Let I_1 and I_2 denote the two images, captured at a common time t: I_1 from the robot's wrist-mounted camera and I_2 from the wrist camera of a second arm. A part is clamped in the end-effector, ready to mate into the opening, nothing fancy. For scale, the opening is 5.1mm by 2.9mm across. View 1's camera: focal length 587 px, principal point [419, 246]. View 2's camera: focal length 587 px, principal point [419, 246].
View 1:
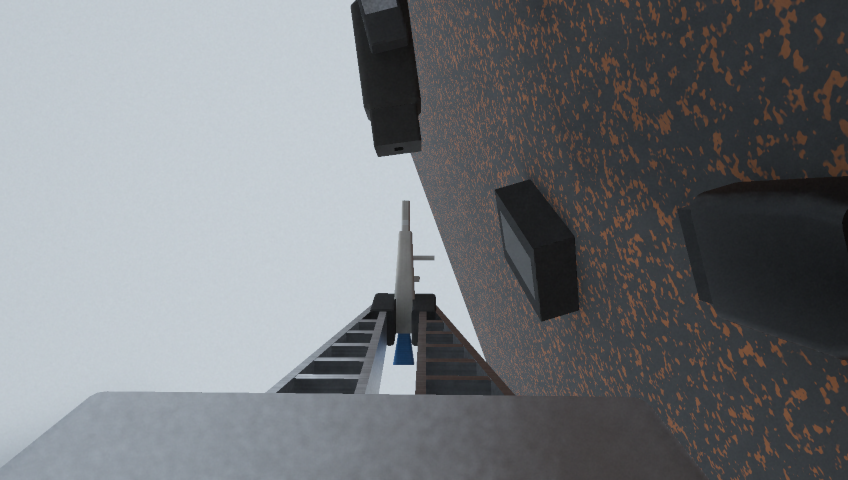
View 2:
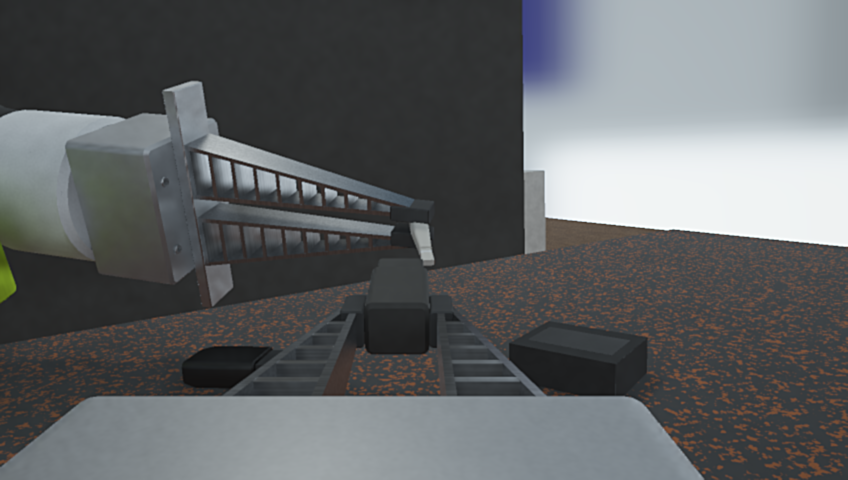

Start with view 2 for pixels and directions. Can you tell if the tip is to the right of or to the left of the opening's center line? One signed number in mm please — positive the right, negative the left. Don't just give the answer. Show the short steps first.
Tip at [428, 262], opening at [401, 276]
Gap along the axis ≈ 15.5 mm
Pushed straight in, it lands at [429, 276]
Its miss has a component of 27.7 px to the right
Scale that way ≈ 2.69 px/mm
Offset = 27.7 / 2.69 = 10.3 mm
Final answer: 10.3

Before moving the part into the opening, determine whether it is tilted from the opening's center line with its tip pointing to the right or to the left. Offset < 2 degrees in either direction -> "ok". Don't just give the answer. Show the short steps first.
Tip at [428, 262]
30 mm back along its center line: [420, 230]
If it were straight, that would be at [427, 239]
The difference has a component of 7.6 px to the left
At about 2.25 px/mm, that's 7.6 / 2.25 = 3.4 mm
Its tail end leans asin(3.4 / 30) = 7° that way, so its tip points to the right
Final answer: Right

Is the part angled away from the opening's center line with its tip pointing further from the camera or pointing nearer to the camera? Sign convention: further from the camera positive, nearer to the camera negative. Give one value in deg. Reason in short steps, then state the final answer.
Tip at [428, 262]
30 mm back along its center line: [420, 230]
If it were straight, that would be at [427, 239]
The difference has a component of 9.0 px nearer to the camera
At about 2.15 px/mm, that's 9.0 / 2.15 = 4.2 mm
Its tail end leans asin(4.2 / 30) = 8° that way, so its tip points further from the camera
Final answer: 8
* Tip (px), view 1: [406, 201]
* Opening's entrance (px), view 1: [398, 148]
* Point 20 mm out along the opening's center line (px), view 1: [407, 212]
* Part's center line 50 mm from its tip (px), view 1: [403, 356]
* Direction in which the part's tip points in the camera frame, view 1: [0.01, -0.99, 0.15]
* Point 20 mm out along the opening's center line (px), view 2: [402, 259]
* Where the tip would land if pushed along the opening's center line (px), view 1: [399, 155]
